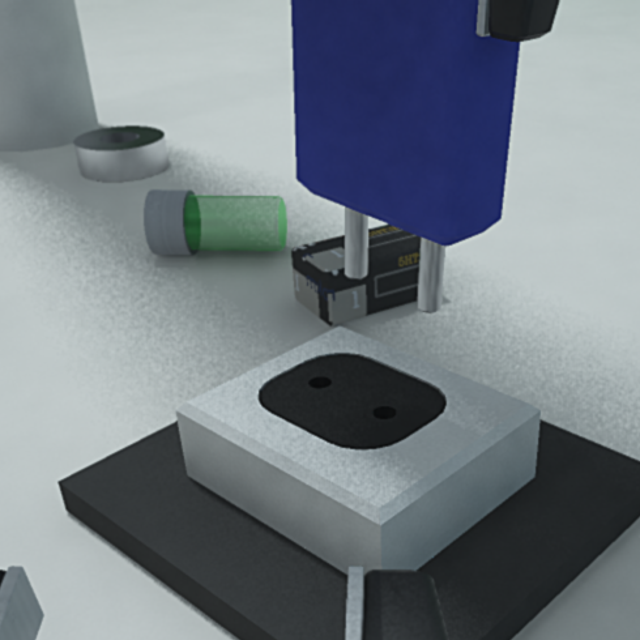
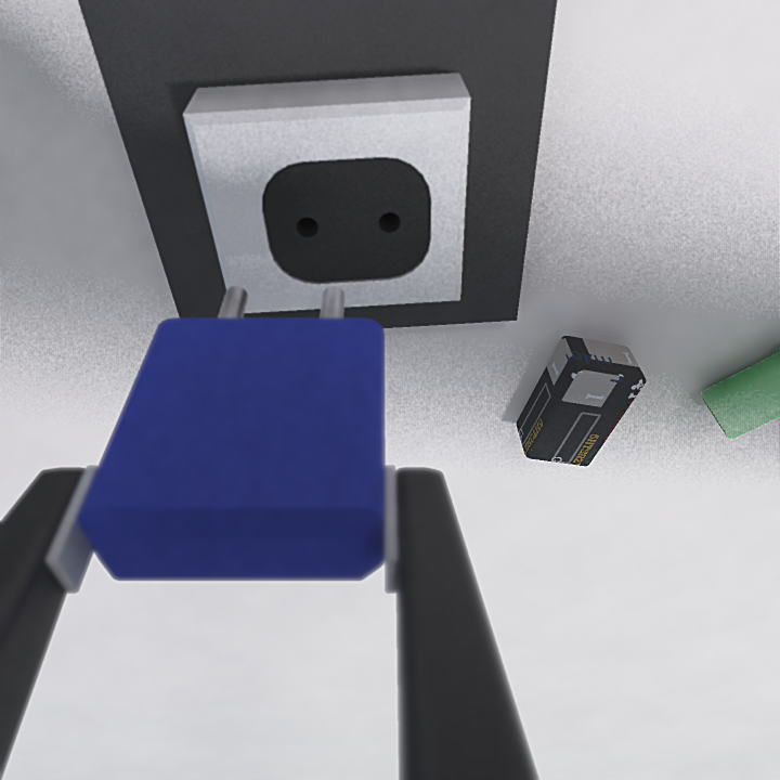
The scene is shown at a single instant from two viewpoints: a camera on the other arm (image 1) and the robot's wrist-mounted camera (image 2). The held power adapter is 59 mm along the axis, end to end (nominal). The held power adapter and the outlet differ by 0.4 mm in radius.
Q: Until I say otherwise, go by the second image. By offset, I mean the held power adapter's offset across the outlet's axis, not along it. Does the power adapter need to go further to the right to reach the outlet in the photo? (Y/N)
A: Y
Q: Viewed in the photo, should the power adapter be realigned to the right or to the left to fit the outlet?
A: Right
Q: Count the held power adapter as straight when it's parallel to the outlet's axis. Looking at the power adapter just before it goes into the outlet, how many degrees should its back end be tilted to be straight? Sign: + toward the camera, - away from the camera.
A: +2°
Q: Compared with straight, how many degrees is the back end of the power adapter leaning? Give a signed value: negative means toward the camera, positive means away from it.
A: +2°
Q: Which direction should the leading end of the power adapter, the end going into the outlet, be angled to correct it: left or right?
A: left
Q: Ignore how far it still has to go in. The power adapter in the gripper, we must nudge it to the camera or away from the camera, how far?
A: To the camera, 1.6 mm.
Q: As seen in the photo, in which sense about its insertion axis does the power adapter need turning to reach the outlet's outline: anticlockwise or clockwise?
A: anticlockwise
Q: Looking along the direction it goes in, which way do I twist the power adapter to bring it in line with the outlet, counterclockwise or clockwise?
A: Twist it 2° counterclockwise.
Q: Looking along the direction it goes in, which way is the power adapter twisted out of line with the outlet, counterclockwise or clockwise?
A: It's twisted 2° clockwise out of line.
